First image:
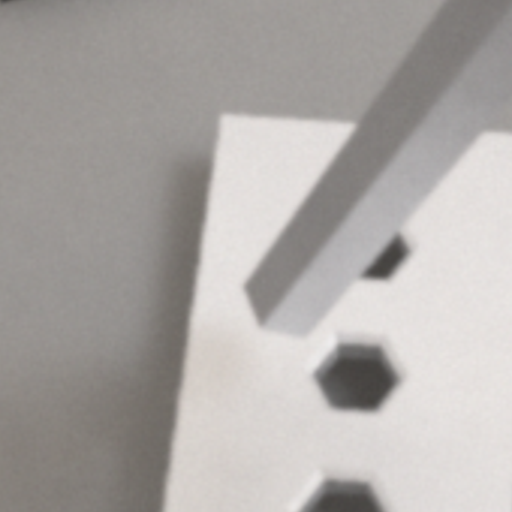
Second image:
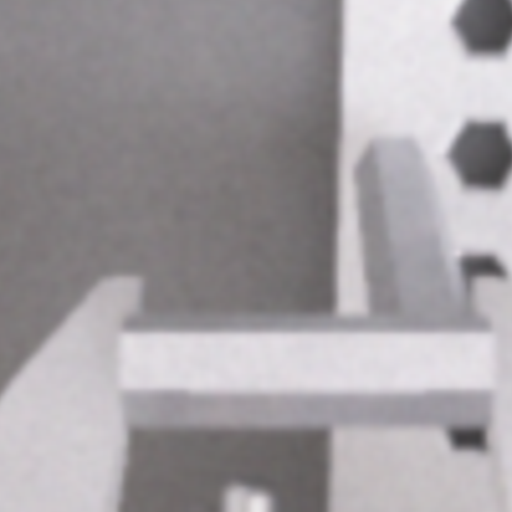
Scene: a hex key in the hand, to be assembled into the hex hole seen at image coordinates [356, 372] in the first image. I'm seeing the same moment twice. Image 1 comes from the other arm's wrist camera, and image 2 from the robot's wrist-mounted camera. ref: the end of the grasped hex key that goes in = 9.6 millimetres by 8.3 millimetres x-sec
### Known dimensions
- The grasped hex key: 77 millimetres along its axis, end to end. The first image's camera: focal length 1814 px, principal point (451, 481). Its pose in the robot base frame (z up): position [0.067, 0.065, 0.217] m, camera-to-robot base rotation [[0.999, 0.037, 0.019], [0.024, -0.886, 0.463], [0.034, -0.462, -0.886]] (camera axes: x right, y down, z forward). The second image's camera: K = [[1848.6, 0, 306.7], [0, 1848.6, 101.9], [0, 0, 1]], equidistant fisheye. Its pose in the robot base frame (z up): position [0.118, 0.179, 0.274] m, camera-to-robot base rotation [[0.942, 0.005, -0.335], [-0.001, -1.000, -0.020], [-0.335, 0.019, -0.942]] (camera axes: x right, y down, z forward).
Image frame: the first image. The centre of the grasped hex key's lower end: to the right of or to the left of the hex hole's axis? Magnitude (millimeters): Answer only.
7 mm left

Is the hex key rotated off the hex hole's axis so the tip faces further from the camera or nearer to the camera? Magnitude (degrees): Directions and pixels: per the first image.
13 degrees further

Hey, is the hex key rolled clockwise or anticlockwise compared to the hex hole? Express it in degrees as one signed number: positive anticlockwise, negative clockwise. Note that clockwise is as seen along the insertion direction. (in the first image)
0

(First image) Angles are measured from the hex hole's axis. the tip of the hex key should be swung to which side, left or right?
right

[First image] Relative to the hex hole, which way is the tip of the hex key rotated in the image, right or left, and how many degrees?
Left, 18 degrees

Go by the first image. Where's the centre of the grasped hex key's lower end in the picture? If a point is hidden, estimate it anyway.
(286, 298)

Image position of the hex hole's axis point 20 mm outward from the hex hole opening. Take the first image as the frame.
(353, 269)

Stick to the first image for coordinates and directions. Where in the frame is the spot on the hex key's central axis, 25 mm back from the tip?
(362, 200)

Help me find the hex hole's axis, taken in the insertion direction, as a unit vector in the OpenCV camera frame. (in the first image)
[-0.03, 0.46, 0.89]

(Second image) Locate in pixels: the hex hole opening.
(479, 155)

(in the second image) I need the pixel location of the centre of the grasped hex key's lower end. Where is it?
(392, 168)

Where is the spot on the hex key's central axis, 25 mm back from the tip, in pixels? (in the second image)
(403, 222)

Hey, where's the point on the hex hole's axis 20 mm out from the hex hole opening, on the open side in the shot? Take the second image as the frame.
(437, 163)

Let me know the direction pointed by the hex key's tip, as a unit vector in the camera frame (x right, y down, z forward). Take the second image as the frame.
[0.00, -0.20, 0.98]

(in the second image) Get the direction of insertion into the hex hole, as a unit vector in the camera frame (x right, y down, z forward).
[0.33, -0.02, 0.94]

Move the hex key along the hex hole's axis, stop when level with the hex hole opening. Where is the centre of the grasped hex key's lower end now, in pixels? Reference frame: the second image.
(427, 161)

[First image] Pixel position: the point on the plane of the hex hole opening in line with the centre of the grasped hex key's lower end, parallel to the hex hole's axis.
(292, 377)
